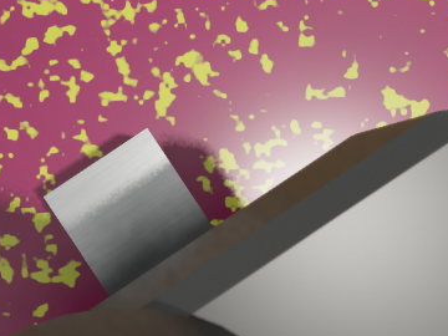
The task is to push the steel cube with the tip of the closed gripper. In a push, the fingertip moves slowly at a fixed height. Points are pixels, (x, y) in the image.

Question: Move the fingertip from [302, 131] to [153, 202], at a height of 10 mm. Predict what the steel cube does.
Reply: It slides along with almost no turn.
